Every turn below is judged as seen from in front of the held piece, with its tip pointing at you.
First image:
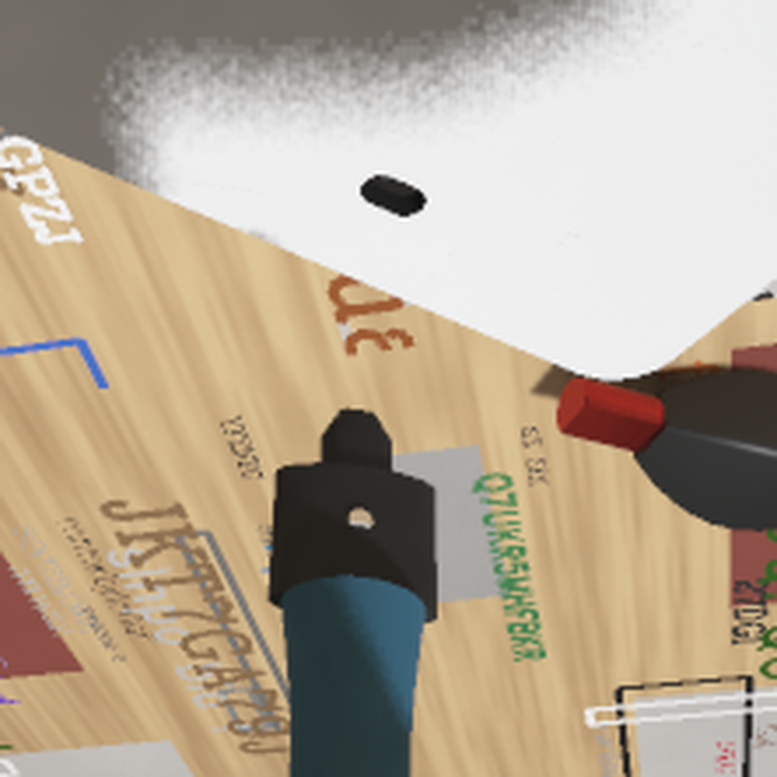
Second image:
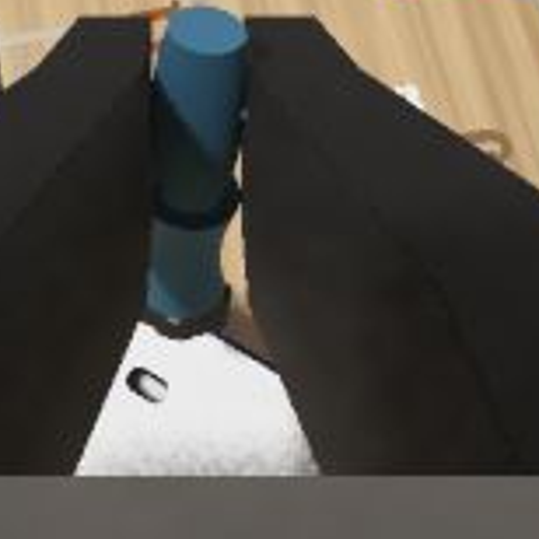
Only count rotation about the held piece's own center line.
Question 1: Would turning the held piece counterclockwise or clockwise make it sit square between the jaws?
Clockwise
